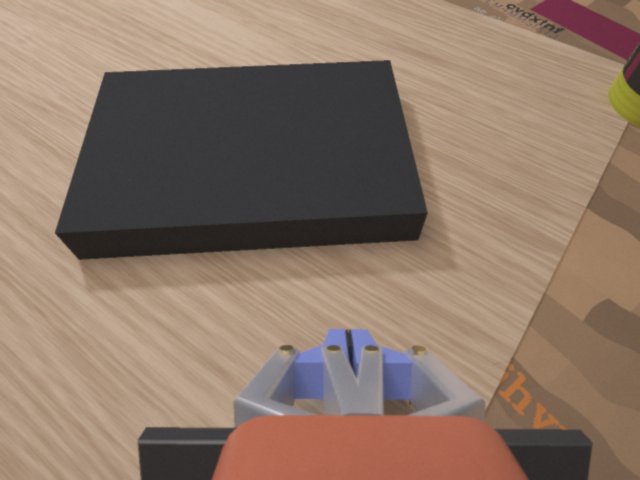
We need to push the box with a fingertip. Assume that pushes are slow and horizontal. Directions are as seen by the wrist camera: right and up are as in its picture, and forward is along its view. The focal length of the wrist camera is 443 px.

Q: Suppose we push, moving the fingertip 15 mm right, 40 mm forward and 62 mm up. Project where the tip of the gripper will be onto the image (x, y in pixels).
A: (374, 191)

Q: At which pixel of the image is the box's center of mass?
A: (249, 150)

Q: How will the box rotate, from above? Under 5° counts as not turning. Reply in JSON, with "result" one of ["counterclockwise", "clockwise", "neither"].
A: {"result": "counterclockwise"}
